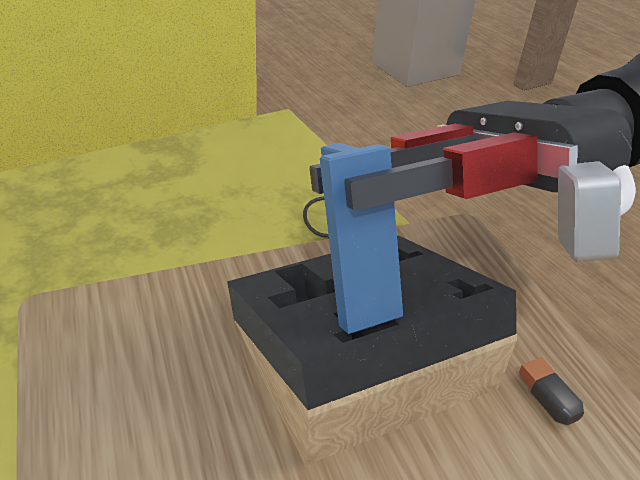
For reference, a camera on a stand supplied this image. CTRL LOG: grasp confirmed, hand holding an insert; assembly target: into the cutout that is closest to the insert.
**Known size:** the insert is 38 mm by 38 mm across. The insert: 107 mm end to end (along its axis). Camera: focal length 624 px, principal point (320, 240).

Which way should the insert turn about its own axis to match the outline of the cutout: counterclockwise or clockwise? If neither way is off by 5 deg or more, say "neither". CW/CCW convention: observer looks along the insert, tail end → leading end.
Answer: neither
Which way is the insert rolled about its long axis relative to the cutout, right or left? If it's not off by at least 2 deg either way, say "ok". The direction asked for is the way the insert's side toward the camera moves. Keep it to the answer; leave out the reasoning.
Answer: ok
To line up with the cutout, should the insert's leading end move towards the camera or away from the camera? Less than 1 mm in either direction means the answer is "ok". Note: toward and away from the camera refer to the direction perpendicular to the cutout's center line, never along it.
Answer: towards
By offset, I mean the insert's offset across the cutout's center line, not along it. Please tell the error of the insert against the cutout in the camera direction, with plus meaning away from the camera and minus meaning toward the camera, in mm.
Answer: +4.0 mm
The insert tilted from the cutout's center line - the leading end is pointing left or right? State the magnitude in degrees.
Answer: 0 deg
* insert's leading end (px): (361, 315)
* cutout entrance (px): (356, 321)
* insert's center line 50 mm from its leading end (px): (353, 240)
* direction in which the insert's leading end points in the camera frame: [0.11, 0.94, 0.33]
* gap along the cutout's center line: 2.0 mm
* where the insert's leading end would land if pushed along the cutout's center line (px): (361, 318)
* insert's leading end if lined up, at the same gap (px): (356, 318)
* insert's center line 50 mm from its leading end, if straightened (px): (353, 240)
